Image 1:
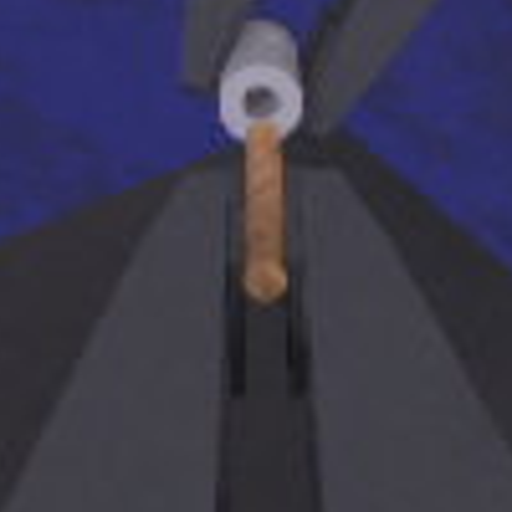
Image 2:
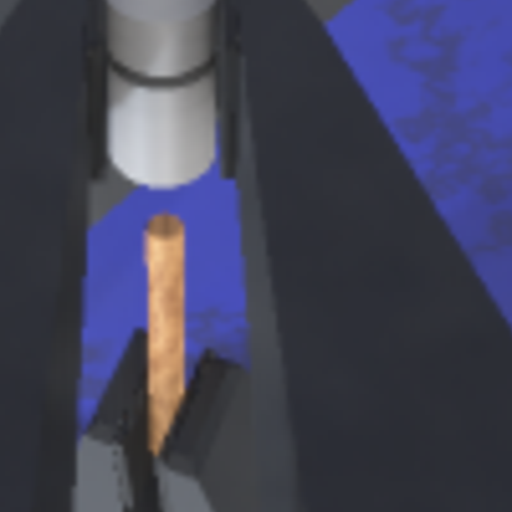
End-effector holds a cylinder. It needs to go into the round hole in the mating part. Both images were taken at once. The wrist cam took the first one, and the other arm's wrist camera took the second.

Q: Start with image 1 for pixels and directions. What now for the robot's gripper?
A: It's lined up and straight, so push it straight in.
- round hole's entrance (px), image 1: [260, 104]
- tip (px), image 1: [262, 135]
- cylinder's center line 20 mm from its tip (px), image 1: [263, 196]
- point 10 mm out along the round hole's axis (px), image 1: [261, 130]
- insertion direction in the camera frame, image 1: [0.02, -0.34, 0.94]
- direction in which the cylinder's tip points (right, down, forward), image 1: [0.02, -0.34, 0.94]
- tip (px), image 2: [165, 224]
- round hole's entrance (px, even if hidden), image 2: [162, 149]
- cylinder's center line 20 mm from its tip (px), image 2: [166, 339]
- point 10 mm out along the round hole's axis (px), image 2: [163, 213]
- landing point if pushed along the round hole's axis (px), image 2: [164, 149]
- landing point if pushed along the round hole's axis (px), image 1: [261, 104]
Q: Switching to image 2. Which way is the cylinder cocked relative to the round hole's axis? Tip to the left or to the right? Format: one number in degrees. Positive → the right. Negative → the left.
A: 0
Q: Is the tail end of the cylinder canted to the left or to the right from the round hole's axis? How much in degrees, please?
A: 0°
